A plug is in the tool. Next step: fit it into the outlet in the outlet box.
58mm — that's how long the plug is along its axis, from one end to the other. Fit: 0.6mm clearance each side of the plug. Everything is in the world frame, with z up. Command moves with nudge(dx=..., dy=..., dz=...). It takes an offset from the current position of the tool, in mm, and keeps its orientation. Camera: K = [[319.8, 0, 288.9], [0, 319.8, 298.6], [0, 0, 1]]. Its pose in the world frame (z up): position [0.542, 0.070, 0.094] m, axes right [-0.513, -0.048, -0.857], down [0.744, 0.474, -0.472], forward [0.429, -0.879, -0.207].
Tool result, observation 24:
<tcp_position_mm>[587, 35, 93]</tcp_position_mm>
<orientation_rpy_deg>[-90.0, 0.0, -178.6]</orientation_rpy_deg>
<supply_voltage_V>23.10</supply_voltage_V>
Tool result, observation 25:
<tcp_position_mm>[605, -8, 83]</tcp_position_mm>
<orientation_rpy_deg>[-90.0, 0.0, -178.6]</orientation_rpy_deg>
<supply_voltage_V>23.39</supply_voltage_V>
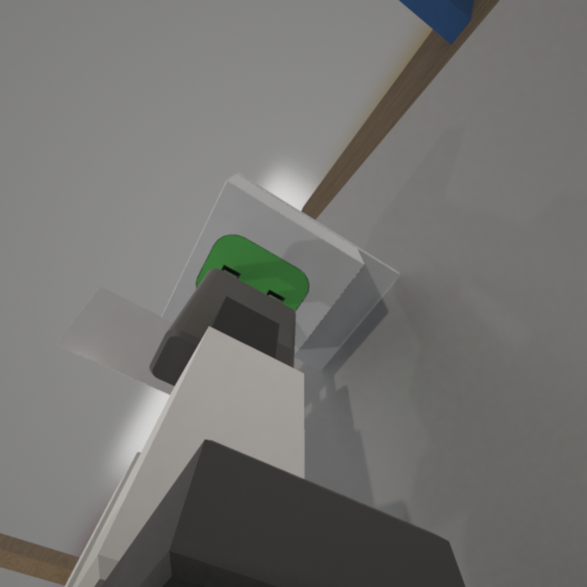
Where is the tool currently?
[605, -8, 83]
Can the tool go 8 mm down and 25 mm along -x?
nudge(dx=-25, dy=0, dz=-8)
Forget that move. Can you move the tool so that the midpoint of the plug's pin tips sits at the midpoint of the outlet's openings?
nudge(dx=0, dy=-2, dz=0)
